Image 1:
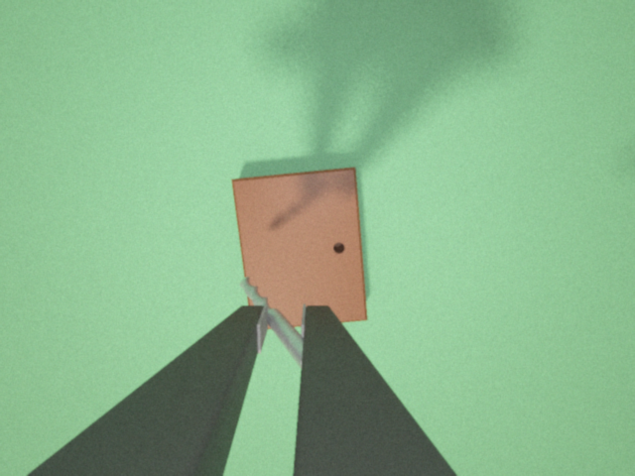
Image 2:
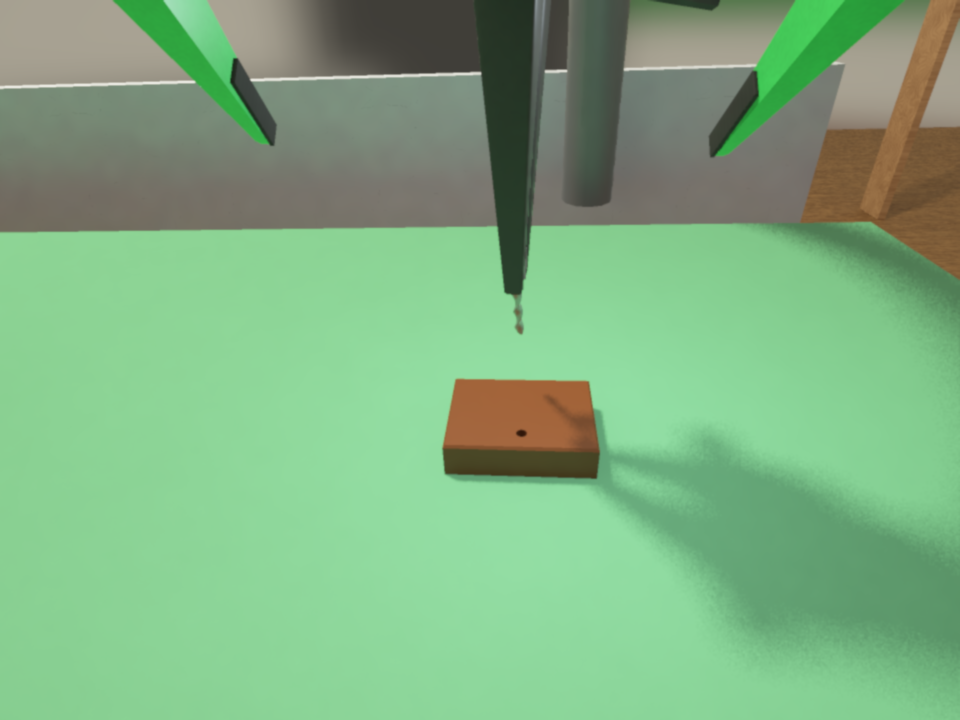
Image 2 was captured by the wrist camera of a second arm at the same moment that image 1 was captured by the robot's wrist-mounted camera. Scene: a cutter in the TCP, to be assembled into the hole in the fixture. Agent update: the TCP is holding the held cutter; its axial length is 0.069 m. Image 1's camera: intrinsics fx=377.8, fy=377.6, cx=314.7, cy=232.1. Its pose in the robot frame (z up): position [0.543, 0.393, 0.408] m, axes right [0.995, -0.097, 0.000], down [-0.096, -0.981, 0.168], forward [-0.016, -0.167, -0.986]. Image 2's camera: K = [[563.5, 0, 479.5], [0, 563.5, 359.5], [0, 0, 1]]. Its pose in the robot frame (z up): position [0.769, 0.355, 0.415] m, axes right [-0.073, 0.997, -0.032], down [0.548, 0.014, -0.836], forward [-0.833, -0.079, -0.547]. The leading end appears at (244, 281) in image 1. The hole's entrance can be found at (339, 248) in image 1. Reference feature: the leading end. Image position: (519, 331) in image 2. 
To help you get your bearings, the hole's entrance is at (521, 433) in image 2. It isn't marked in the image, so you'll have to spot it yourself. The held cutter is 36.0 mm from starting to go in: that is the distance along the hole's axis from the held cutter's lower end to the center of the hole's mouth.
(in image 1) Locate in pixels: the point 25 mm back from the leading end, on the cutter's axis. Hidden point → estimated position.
(261, 302)

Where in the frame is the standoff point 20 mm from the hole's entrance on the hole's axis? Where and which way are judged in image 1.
(341, 257)

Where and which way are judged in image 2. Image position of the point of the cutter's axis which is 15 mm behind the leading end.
(518, 313)

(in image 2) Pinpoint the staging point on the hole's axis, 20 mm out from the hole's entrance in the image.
(521, 401)

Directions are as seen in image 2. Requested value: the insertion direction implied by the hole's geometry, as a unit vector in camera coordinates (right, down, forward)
[0.03, 0.84, 0.55]

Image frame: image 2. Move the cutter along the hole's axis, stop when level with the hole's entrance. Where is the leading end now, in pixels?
(518, 386)

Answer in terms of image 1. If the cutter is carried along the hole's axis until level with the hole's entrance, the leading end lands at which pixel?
(258, 259)

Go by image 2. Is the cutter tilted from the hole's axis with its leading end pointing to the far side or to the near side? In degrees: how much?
23° to the far side

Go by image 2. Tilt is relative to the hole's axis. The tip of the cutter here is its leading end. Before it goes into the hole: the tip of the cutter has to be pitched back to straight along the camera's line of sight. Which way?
Toward the lens

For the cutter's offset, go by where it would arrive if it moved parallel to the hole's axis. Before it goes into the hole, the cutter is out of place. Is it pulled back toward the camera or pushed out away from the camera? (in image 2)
Pushed out

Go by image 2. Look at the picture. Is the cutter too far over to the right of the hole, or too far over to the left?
left

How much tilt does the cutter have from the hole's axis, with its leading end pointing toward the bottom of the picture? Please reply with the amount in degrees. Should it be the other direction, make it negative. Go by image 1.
0

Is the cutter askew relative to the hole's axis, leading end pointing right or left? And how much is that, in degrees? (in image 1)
23° left

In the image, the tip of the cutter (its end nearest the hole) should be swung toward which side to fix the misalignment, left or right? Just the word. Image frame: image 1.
right
